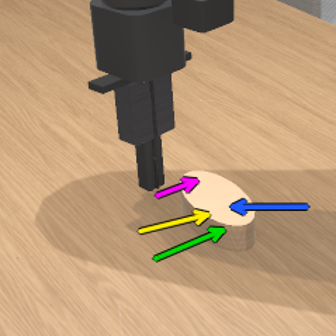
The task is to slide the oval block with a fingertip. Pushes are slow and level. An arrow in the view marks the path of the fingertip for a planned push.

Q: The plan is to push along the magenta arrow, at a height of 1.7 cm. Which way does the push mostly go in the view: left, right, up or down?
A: right

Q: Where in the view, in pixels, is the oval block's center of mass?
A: [217, 209]

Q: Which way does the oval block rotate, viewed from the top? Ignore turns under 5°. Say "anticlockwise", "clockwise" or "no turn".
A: clockwise
